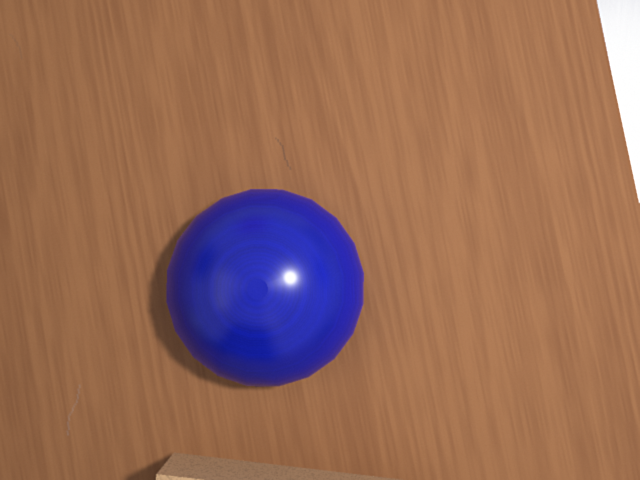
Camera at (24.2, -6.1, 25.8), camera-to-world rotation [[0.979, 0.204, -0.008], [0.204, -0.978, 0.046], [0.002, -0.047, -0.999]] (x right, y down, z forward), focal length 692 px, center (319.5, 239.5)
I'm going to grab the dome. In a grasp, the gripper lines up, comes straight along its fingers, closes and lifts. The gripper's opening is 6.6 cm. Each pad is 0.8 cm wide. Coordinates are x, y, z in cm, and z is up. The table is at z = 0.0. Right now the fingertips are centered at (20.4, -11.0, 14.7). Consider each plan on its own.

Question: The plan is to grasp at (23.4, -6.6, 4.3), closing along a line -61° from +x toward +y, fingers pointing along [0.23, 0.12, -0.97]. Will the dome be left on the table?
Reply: Yes

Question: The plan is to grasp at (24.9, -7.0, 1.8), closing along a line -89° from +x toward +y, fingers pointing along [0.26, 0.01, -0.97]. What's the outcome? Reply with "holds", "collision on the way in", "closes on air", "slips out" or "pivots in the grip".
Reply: slips out
